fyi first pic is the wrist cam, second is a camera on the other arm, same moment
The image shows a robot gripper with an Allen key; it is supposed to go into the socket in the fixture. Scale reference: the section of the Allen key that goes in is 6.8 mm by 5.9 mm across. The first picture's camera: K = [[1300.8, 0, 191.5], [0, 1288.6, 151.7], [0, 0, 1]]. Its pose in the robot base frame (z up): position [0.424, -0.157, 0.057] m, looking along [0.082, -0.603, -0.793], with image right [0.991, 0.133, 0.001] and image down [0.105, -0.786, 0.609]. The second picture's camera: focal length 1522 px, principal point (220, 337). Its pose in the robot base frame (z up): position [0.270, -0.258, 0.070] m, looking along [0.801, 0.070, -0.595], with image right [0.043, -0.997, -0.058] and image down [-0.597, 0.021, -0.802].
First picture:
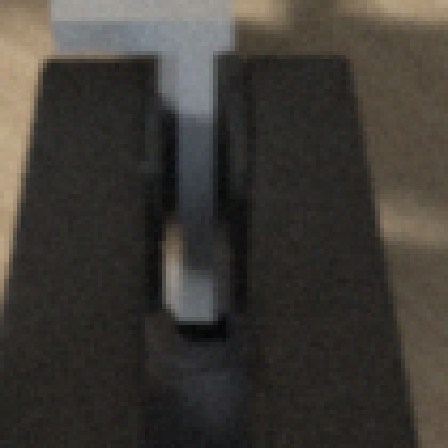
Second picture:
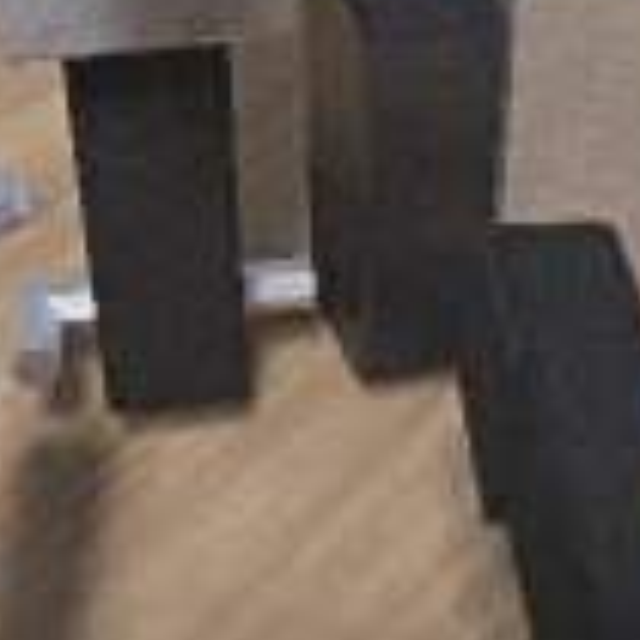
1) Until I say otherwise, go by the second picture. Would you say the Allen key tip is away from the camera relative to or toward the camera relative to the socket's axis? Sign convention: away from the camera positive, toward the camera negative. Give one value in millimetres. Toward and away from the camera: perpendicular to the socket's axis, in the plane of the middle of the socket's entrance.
-0.6
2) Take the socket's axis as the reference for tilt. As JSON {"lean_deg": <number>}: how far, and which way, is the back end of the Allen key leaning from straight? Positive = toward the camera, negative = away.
{"lean_deg": -5.6}
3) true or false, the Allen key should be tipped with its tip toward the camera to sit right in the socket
false
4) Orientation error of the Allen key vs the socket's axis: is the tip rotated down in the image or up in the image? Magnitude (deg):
Down, 4.1°
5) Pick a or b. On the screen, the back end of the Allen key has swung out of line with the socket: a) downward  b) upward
b
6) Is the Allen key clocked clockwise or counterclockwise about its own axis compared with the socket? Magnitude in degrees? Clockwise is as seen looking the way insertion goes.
0.0°
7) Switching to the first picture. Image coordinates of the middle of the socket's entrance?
(206, 321)
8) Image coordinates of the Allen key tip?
(197, 305)
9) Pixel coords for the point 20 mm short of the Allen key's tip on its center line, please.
(196, 164)
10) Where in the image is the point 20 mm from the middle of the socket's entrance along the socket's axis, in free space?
(182, 184)
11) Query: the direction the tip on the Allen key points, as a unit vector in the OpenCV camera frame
[0.01, 0.79, 0.61]
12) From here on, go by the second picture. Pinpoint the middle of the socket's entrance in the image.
(331, 276)
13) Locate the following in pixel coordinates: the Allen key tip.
(313, 281)
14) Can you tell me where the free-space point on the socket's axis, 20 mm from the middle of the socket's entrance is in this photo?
(185, 301)
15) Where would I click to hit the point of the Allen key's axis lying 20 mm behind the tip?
(164, 296)
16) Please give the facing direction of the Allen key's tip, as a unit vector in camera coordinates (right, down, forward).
[0.99, -0.10, 0.05]
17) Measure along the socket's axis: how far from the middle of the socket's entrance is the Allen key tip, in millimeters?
2.6 mm
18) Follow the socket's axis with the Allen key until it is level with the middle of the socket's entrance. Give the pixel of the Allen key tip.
(332, 277)
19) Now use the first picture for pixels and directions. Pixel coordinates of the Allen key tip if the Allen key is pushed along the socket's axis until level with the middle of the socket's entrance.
(200, 322)
